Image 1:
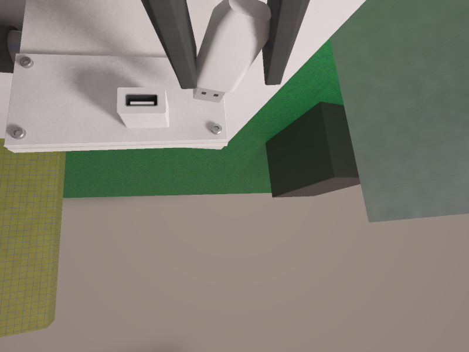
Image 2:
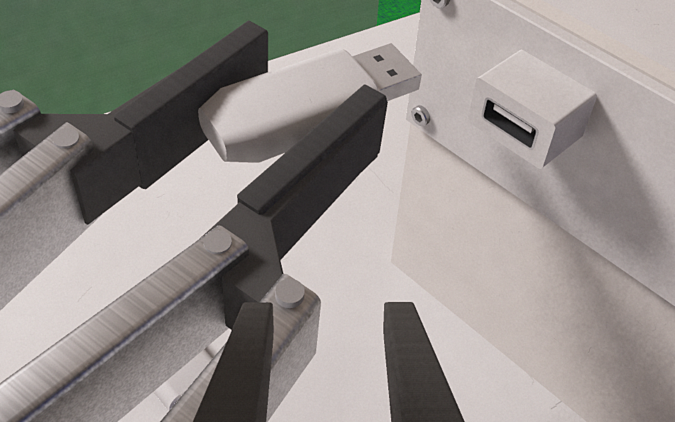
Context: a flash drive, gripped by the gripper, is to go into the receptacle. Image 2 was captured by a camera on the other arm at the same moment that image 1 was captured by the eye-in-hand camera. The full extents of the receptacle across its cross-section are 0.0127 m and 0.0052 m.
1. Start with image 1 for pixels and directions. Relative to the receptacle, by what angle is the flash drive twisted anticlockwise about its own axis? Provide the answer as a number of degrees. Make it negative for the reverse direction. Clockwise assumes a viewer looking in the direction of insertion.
-3

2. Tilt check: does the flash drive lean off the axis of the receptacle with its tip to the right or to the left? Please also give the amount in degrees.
left, 12°

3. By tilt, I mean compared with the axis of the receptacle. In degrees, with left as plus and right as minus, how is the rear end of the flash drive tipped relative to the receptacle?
-12°

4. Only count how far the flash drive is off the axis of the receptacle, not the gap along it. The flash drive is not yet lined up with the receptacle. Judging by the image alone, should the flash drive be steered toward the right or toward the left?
Toward the left

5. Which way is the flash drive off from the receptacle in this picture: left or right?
right

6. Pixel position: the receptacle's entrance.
(141, 100)

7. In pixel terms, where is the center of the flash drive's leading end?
(206, 96)

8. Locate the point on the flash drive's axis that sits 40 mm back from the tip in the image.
(241, 25)

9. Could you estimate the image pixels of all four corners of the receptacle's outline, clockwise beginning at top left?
(126, 94), (157, 94), (157, 105), (126, 105)

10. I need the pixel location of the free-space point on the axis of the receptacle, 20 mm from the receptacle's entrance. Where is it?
(130, 69)

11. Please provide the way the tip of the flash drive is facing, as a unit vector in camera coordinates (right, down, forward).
[-0.36, 0.24, 0.90]

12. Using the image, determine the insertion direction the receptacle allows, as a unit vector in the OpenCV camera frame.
[-0.15, 0.24, 0.96]

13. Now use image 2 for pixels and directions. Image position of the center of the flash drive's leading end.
(405, 65)

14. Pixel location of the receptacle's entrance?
(509, 123)

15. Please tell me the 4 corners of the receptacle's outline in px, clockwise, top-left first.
(487, 98), (537, 129), (531, 148), (482, 117)

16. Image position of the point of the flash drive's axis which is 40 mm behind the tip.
(242, 124)

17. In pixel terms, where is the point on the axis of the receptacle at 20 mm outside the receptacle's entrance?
(444, 169)

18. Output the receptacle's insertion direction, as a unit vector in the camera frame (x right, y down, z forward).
[0.72, -0.50, 0.48]

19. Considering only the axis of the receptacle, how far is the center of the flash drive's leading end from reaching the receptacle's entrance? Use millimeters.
1.4 mm

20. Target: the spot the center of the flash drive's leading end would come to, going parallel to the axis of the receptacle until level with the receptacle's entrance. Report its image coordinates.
(409, 63)

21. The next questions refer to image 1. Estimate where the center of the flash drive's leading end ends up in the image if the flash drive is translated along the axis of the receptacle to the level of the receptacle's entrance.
(206, 98)

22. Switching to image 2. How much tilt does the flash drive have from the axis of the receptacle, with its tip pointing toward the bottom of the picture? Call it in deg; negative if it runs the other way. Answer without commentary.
10

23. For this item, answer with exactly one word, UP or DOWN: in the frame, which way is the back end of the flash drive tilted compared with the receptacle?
UP

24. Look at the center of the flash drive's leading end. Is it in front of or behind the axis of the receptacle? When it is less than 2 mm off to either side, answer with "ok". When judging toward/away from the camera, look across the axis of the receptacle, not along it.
behind

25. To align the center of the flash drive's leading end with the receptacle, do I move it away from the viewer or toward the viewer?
toward
